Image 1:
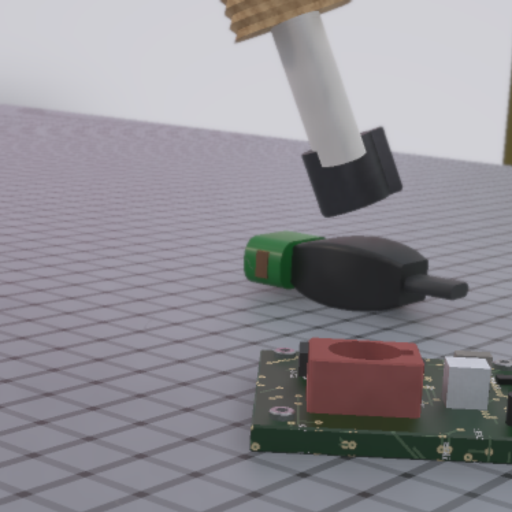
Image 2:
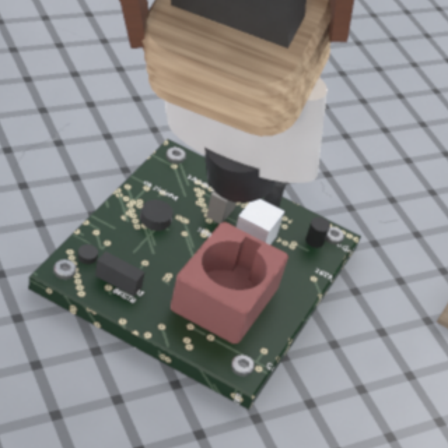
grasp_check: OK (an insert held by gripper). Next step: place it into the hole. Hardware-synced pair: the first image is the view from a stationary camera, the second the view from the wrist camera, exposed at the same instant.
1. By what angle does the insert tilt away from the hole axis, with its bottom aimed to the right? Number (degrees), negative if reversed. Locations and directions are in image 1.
23
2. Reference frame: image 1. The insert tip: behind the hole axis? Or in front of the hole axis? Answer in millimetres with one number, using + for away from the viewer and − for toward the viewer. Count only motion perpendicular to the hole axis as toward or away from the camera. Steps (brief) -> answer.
Image 1: bottom at [357, 205], hole at [365, 350]
Image 2: bottom at [242, 172], hole at [234, 265]
Let g be the gap along the axis, d the offset away from image 1's camera, and s the offset to the right in image 1
s ≈ -3.4 mm
In image 1 it looks 27.2 mm out along the axis: 0.97 g + 0.24 d = 27.2
In image 2 it looks -3.2 mm across the axis (right is positive): -0.94 d + 0.34 s = -3.2
Solving: g = 27.5 mm, d = 2.2 mm
Answer: 2.2
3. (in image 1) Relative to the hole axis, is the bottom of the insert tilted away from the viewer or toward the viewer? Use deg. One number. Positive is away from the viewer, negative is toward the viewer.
0
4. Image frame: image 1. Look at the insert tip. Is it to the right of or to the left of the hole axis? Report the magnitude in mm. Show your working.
Bottom at [357, 205], hole at [365, 350]
Gap along the axis ≈ 27.5 mm
Pushed straight in, it lands at [347, 346]
Its miss has a component of 17.6 px to the left
Scale that way ≈ 5.18 px/mm
Offset = 17.6 / 5.18 = 3.4 mm
Answer: Left, 3.4 mm
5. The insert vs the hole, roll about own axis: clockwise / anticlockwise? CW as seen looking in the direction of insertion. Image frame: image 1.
Anticlockwise
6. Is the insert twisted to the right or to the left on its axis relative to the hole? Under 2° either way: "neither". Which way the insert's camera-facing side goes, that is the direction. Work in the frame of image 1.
Right
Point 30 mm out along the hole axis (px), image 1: [376, 194]
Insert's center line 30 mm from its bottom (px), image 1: [304, 51]
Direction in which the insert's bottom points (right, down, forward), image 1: [0.33, 0.92, 0.20]
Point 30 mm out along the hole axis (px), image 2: [263, 159]
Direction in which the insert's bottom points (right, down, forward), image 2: [0.01, 0.36, 0.93]
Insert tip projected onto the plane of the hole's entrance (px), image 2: [217, 268]
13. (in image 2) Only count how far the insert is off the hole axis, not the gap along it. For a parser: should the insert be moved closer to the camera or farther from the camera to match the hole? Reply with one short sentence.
It should be moved farther from the camera.
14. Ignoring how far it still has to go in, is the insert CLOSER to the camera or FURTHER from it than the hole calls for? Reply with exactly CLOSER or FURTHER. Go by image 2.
CLOSER
